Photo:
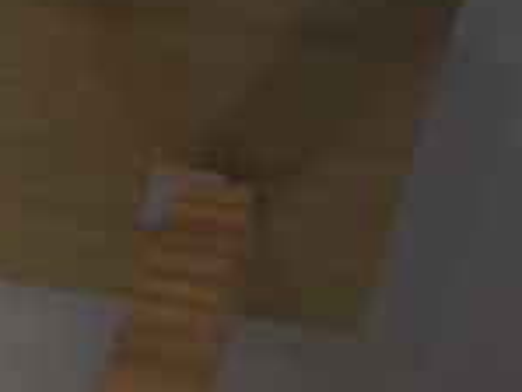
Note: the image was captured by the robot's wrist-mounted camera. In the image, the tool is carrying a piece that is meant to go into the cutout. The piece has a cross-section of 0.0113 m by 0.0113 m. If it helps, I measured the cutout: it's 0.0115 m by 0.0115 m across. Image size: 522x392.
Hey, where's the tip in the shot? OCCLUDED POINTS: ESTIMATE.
(213, 214)
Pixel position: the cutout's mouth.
(182, 203)
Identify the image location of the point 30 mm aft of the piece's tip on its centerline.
(175, 332)
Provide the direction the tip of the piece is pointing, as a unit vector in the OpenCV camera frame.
[0.27, -0.36, 0.90]
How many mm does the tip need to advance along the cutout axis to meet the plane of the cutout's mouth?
1.6 mm
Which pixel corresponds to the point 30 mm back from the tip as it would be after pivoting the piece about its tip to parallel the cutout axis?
(233, 338)
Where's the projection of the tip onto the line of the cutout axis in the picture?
(183, 209)
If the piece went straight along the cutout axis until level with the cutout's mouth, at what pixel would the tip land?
(212, 209)
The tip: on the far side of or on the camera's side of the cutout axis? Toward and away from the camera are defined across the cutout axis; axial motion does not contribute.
Far side
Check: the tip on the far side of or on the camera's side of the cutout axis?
Far side
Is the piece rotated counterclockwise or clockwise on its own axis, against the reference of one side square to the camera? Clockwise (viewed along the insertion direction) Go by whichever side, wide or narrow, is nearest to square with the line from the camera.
Counterclockwise
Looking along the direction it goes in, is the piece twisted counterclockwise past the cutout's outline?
Yes.
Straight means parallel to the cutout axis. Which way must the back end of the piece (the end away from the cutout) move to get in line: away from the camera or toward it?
Away from the camera
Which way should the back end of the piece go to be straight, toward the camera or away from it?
Away from the camera, by 3°.
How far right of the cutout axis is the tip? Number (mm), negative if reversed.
4.5
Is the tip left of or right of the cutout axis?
Right
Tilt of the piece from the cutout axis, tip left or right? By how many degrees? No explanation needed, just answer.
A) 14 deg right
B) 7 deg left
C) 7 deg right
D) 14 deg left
A
